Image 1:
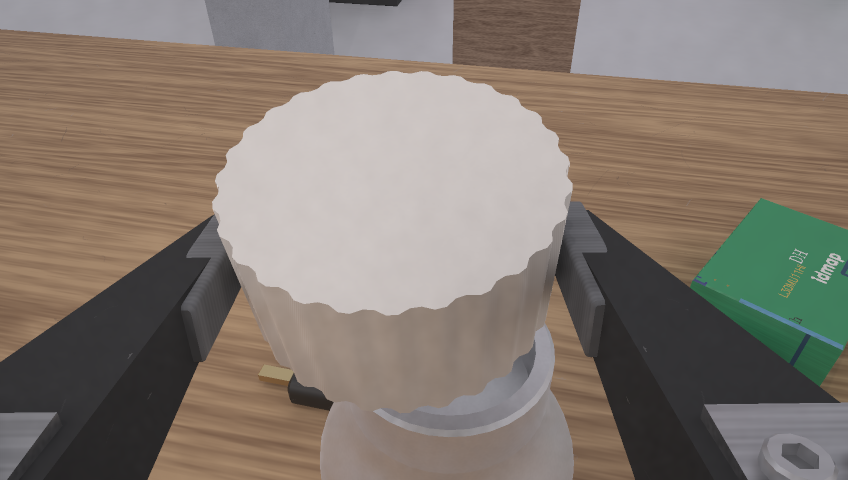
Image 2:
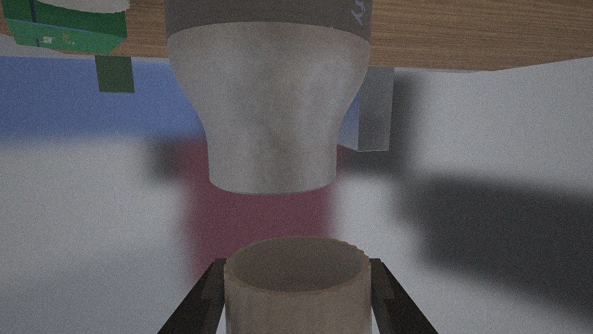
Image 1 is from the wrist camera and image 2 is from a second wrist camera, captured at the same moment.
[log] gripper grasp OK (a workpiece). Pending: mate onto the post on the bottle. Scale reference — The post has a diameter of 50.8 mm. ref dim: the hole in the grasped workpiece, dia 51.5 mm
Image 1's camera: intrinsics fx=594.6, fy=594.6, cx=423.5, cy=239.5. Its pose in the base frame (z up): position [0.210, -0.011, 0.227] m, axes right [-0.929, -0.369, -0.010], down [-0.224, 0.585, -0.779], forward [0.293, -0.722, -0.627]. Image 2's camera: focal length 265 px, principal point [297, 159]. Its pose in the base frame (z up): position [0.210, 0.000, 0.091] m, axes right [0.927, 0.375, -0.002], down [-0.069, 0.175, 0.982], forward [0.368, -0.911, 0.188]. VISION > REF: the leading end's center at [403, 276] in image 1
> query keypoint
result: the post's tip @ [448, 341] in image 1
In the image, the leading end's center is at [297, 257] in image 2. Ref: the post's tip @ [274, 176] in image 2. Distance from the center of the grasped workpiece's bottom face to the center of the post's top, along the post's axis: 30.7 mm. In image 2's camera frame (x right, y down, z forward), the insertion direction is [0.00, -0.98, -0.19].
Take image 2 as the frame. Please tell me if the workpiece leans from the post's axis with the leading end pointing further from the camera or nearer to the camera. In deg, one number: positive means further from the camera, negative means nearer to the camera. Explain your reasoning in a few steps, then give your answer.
Leading end at [297, 257]
20 mm back along its center line: [298, 307]
If it were straight, that would be at [297, 302]
The difference has a component of 5.8 px nearer to the camera
At about 1.8 px/mm, that's 5.8 / 1.8 = 3.2 mm
Its rear end leans asin(3.2 / 20) = 9° that way, so its leading end points further from the camera
Answer: 9
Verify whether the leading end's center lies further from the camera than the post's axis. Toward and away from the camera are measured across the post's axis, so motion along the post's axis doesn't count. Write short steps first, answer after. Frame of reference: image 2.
Image 2: leading end at [297, 257], post at [274, 176]
Image 1: leading end at [403, 276], post at [448, 341]
Let g be the gap along the axis, d the offset away from image 2's camera, and s the offset to the right in image 2
s ≈ 9.2 mm
In image 2 it looks 32.5 mm out along the axis: 0.97 g - 0.25 d + 0.01 s = 32.5
In image 1 it looks 12.1 mm out along the axis: 0.66 g + 0.75 d - 0.01 s = 12.1
Solving: g = 30.6 mm, d = -10.7 mm
Answer: no
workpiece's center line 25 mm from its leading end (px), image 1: [393, 181]
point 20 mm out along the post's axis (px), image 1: [449, 280]
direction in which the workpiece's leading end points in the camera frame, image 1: [0.04, 0.67, 0.74]
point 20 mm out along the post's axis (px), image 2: [274, 221]
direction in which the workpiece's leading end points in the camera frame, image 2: [-0.02, -1.00, -0.03]
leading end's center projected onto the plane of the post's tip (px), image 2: [297, 183]
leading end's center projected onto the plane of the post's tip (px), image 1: [407, 376]
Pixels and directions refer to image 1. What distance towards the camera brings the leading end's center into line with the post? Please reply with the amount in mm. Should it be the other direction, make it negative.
-10.5
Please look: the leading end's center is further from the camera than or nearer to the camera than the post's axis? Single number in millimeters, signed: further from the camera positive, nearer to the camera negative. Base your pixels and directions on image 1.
-10.5
